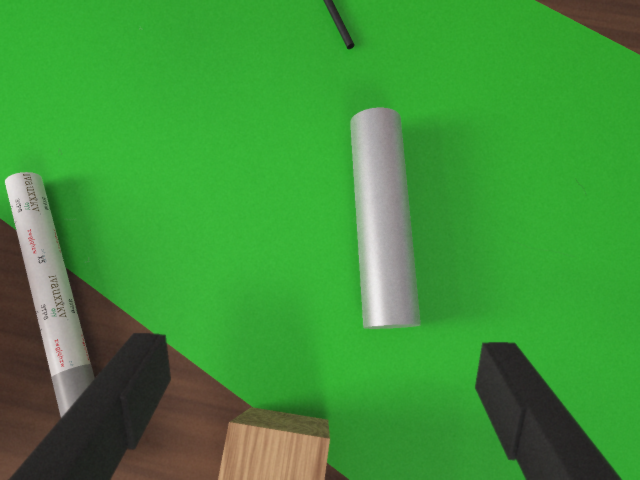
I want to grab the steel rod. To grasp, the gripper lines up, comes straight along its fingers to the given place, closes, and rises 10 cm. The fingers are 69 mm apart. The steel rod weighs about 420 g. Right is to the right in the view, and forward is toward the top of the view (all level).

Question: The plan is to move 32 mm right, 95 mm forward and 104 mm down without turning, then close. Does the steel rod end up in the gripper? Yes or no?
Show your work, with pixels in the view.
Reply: Open fingertips: [317, 161] and [455, 164]
Their height above the table: 12 mm
Way in: clear.
The fingers overlap it by 21 mm from their tips.
Width at the pads: 25 mm
Once gripped, the pads press on it head-on.
Weight: about 420 g
Center of mass: [383, 217]
The pads can hold that.
Answer: Yes
